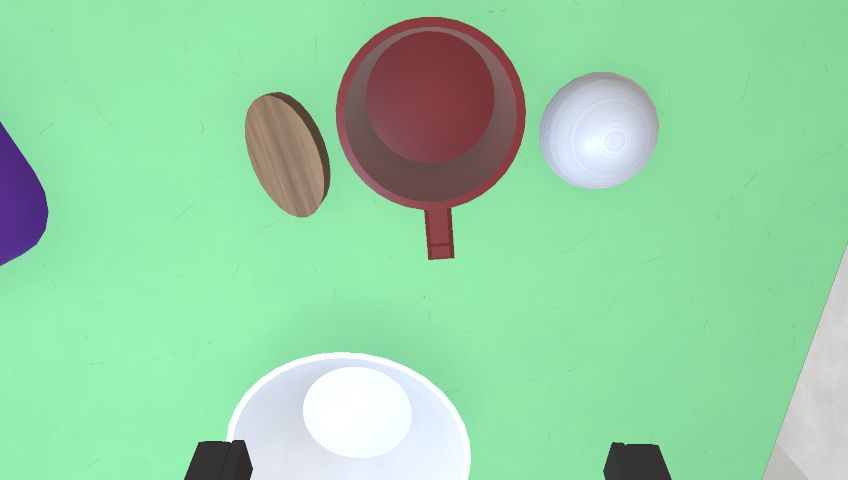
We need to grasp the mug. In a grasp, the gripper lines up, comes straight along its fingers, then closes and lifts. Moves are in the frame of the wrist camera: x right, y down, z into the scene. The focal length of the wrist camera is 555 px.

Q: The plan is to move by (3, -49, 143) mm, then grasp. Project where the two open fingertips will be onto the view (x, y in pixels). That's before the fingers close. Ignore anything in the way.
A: (355, 223) and (510, 224)

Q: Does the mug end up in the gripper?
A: Yes
